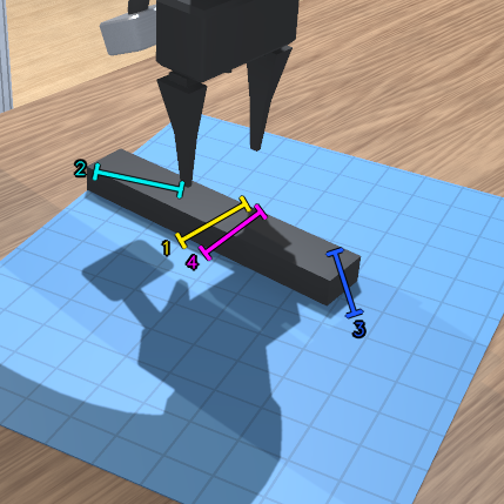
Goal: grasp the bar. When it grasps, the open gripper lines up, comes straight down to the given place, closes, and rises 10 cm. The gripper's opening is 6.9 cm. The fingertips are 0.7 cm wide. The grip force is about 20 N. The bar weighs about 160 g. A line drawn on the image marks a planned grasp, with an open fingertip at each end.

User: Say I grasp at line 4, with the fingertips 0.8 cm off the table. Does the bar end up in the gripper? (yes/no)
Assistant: yes
